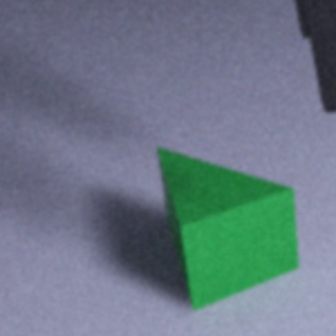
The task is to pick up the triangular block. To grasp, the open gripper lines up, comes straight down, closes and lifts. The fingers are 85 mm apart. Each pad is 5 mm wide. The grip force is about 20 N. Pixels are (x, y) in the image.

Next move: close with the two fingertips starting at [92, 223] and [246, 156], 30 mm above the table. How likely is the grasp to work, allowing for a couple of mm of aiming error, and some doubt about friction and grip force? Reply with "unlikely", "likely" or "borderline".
likely
